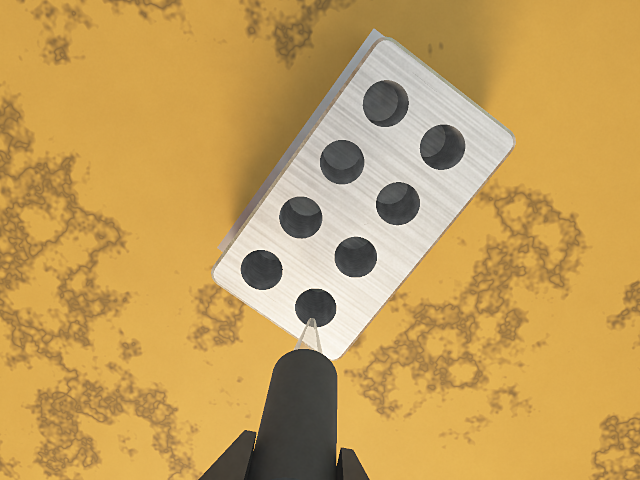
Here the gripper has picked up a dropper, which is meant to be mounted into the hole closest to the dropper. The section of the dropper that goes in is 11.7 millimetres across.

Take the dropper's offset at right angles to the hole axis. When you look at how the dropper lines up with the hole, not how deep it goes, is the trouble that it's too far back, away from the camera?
No
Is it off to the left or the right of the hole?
left
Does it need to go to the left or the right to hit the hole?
right
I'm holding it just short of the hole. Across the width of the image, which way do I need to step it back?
To the right.
